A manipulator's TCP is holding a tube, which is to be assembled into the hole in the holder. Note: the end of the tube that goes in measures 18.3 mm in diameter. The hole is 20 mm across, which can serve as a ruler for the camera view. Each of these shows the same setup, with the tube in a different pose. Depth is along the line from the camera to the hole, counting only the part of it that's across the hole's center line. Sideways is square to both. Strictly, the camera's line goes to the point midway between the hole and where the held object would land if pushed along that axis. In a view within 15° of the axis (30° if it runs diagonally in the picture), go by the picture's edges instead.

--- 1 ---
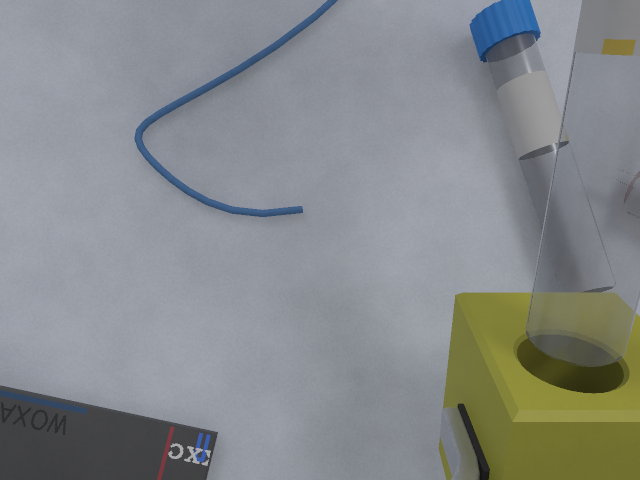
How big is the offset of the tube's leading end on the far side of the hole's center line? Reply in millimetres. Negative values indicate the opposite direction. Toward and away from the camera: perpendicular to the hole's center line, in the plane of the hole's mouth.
0

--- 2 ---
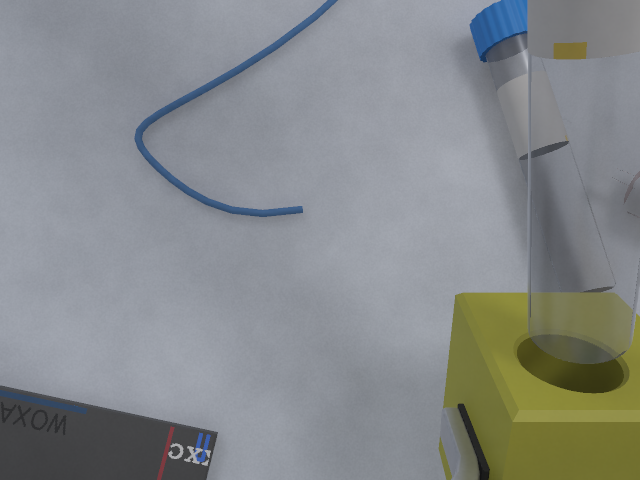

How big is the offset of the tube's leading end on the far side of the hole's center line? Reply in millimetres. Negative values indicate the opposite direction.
-2

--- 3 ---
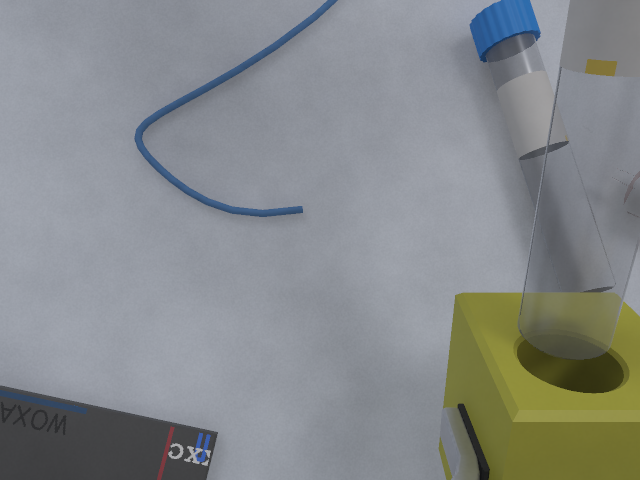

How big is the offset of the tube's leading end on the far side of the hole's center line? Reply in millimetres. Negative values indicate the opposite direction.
5

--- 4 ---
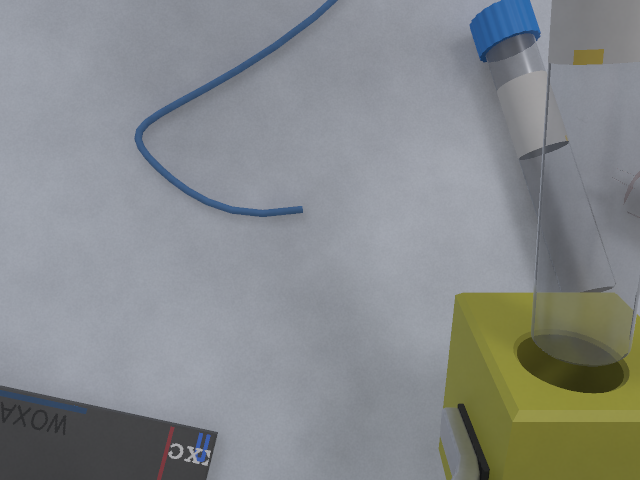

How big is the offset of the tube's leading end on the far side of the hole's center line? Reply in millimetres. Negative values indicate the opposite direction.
2

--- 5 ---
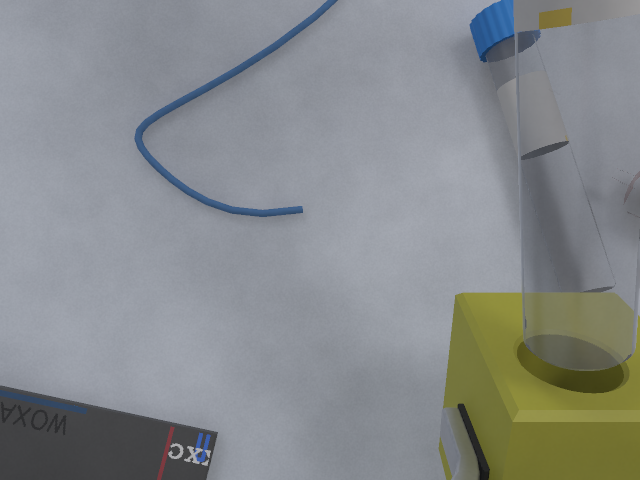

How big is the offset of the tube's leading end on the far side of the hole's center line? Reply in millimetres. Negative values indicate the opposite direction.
-9

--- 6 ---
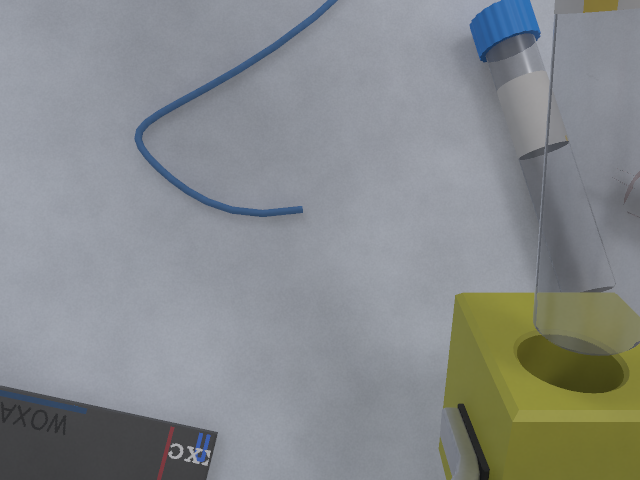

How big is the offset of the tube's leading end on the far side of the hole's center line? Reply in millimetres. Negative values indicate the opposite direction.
-6

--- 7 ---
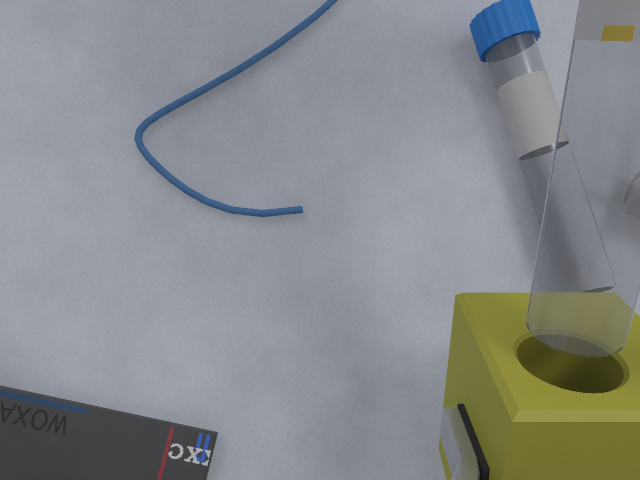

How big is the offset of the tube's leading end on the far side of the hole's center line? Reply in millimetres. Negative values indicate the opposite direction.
0

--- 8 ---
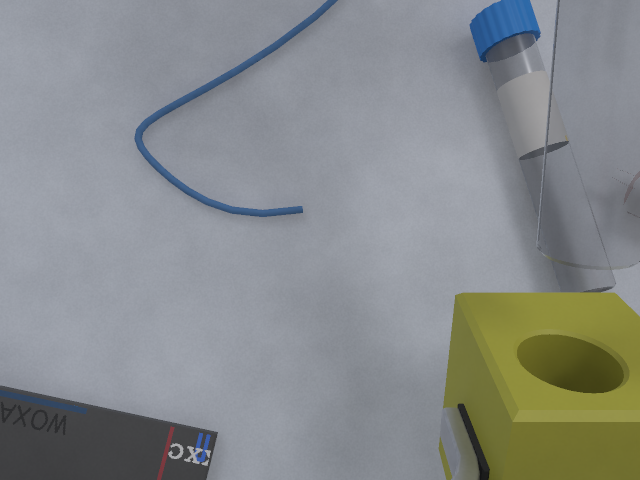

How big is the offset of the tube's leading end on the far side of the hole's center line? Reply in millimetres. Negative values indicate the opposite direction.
0
